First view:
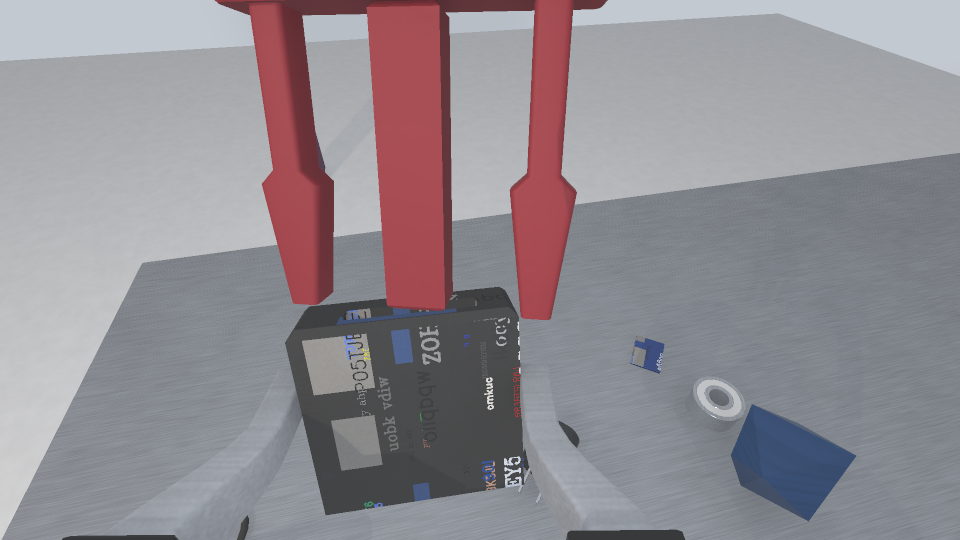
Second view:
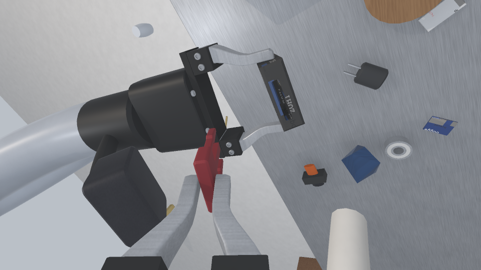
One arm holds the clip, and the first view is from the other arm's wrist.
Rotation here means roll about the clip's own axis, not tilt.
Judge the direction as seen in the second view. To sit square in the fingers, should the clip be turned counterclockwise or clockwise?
Clockwise
